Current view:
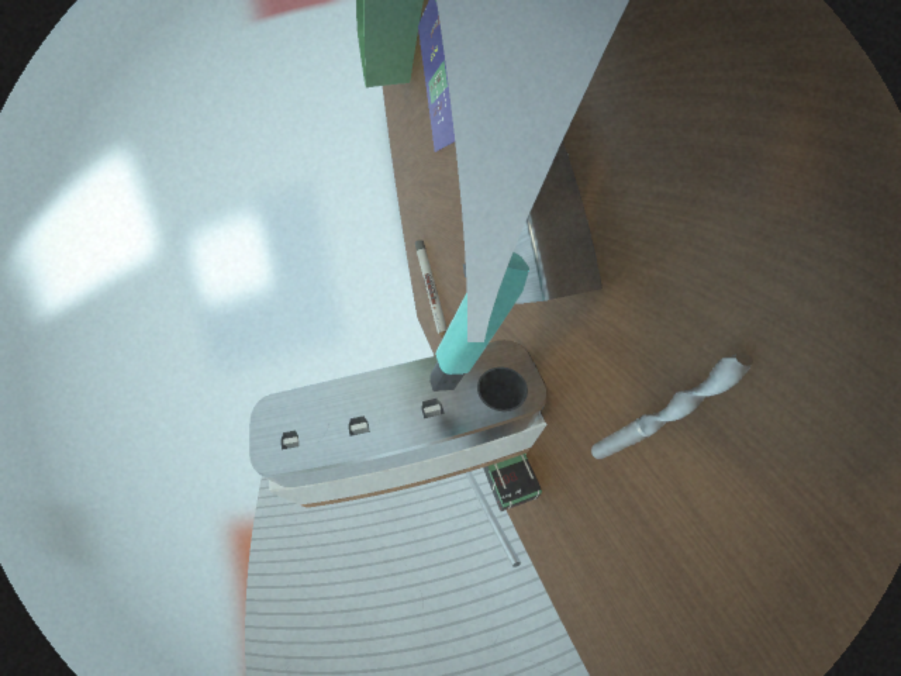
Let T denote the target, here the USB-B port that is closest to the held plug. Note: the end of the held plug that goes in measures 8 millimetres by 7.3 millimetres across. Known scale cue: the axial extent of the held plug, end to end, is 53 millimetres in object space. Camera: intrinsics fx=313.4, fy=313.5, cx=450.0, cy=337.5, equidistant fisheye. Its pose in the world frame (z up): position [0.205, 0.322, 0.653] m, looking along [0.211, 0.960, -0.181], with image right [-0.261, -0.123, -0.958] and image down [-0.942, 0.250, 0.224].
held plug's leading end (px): (440, 382)
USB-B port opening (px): (432, 407)
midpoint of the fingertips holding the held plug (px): (474, 317)
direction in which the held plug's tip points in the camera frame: [-0.35, 0.64, 0.68]
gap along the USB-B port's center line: 1.81 cm
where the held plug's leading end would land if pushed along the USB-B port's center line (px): (441, 405)

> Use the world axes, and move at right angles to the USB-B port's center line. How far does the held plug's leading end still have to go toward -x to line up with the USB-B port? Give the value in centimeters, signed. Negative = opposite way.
+0.01

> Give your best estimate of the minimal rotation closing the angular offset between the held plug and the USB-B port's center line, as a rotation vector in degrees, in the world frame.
[-19, -9, 1]

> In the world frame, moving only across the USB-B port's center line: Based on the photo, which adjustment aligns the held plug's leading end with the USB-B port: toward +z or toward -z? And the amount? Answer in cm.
0.40 cm +z

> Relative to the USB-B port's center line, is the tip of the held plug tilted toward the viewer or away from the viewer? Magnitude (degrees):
3° toward

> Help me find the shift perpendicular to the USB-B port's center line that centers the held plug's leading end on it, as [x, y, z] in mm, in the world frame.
[-0.1, 0.0, 4.0]
